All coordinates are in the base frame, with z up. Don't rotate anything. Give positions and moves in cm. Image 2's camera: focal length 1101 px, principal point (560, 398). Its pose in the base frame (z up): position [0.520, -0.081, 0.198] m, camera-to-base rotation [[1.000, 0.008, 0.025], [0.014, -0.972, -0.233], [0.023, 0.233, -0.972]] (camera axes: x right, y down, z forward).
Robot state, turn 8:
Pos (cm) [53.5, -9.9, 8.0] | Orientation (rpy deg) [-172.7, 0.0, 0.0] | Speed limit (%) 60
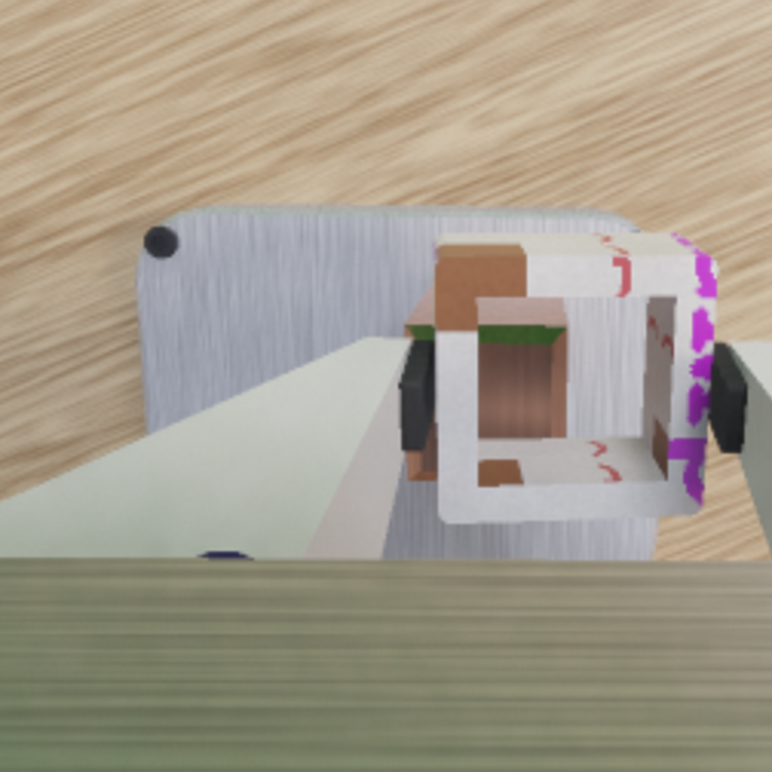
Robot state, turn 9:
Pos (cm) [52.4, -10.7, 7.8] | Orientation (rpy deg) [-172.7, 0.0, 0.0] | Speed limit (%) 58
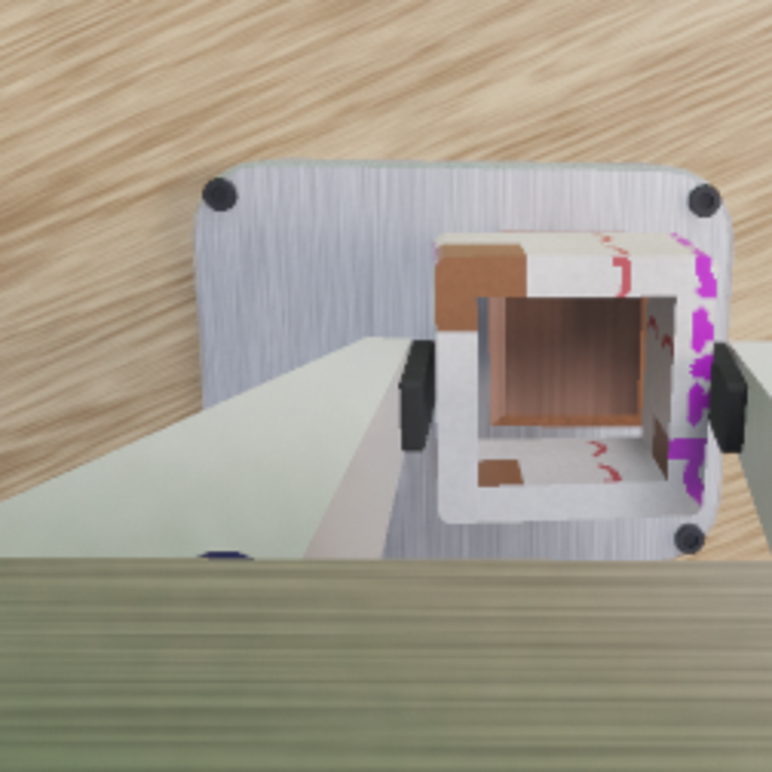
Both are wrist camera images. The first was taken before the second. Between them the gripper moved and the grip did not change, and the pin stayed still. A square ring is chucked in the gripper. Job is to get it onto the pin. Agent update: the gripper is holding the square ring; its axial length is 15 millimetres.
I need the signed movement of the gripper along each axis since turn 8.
[-1.1, -0.8, -0.2]

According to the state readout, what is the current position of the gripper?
[52.4, -10.7, 7.8]

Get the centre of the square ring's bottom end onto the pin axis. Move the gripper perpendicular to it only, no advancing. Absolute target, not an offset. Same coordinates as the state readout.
[52.6, -10.7, 7.8]
